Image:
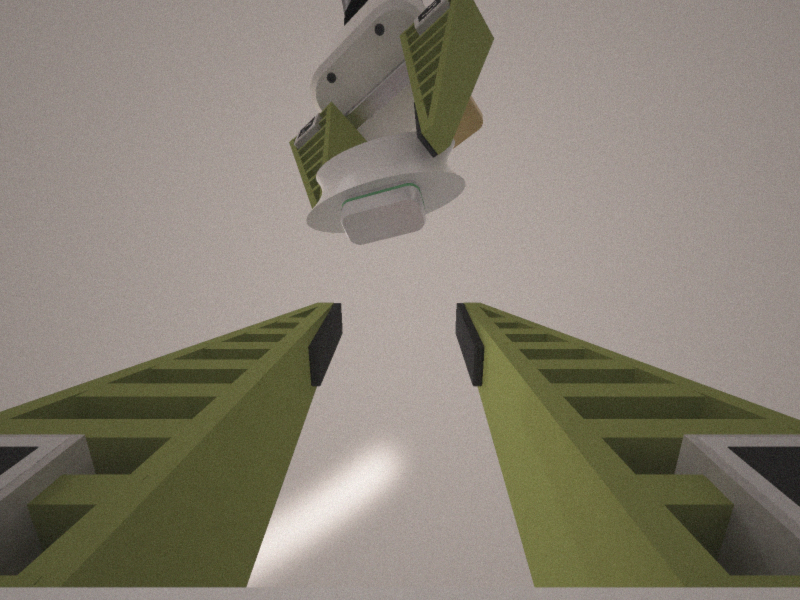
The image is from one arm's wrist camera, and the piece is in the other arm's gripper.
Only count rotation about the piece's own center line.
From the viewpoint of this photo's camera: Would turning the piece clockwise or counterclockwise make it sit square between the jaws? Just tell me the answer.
Counterclockwise
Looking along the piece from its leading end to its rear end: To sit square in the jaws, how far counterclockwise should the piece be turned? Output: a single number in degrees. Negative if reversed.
23
